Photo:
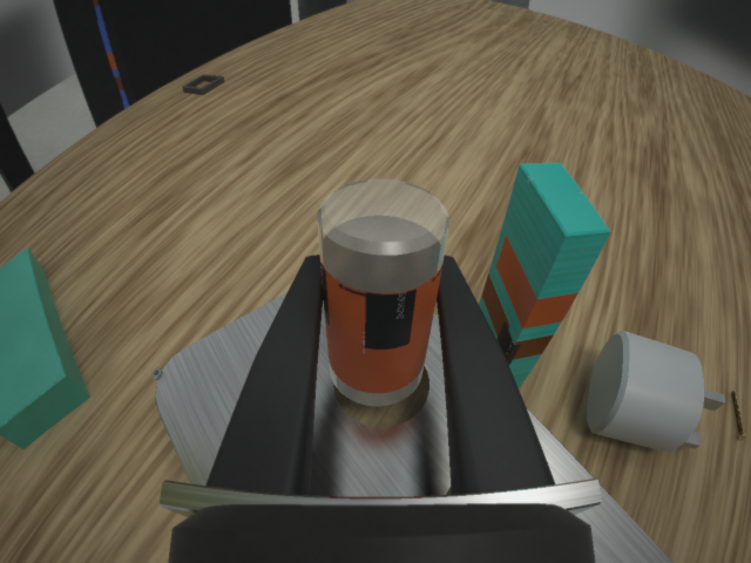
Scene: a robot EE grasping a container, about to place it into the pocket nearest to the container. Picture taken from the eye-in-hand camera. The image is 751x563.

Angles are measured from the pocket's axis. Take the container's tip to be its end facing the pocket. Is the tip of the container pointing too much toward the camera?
Yes
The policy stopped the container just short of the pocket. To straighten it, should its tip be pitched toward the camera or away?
Its tip should be pitched away from the camera.
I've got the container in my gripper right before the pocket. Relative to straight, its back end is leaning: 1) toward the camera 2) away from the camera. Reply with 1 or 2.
2
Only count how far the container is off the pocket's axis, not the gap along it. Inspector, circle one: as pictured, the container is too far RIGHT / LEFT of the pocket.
Left
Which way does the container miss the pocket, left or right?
left
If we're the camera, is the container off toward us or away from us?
away from us
